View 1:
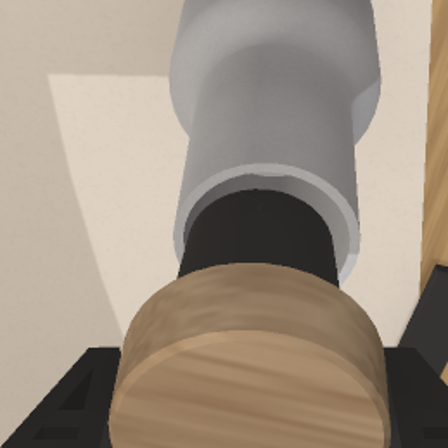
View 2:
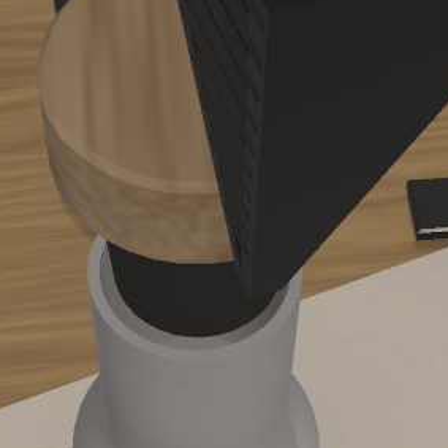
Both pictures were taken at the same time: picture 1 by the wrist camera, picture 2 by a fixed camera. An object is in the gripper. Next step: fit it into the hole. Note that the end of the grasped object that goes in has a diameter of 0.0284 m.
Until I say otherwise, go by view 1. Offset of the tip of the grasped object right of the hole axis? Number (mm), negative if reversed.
-1.0

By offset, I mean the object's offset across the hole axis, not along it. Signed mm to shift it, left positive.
-1.0 mm
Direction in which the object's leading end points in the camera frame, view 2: [0.01, 0.51, 0.86]
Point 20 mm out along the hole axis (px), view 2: (194, 187)
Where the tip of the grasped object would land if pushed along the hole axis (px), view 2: (197, 273)
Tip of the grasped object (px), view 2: (197, 265)
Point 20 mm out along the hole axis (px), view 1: (262, 316)

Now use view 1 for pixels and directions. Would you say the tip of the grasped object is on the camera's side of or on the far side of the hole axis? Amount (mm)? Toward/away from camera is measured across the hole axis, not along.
Far side, 0.1 mm
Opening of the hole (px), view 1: (266, 242)
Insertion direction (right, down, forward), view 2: [0.01, 0.51, 0.86]
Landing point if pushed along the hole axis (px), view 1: (260, 242)
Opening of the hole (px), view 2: (195, 267)
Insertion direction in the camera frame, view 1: [0.04, -0.60, 0.80]
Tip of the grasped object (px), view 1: (260, 249)
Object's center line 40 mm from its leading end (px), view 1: (250, 417)
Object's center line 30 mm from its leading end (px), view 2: (197, 136)
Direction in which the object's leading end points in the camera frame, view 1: [0.04, -0.60, 0.80]
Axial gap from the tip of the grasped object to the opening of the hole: 2.1 mm
